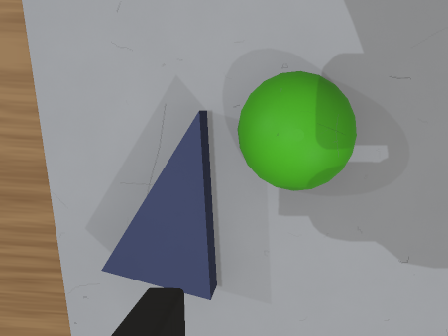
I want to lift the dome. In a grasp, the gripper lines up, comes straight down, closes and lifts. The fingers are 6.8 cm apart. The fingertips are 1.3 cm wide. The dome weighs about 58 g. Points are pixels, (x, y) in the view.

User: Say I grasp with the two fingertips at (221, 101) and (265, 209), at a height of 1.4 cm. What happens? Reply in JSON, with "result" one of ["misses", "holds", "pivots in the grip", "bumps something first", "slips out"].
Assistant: {"result": "slips out"}
